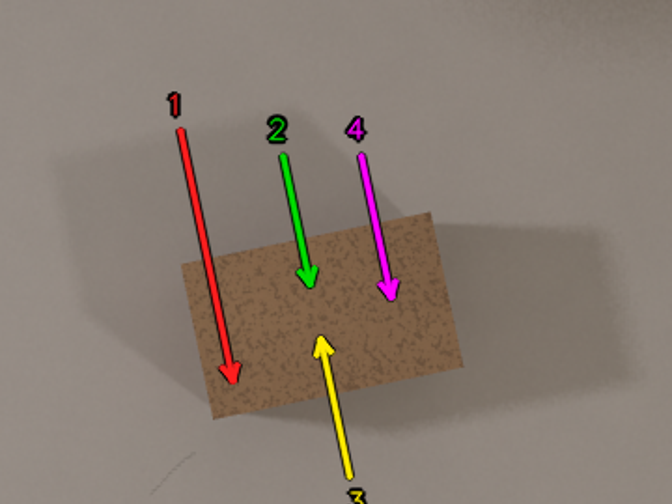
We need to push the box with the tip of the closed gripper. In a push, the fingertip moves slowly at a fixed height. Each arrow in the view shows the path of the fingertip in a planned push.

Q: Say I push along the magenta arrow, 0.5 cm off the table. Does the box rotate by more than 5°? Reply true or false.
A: true
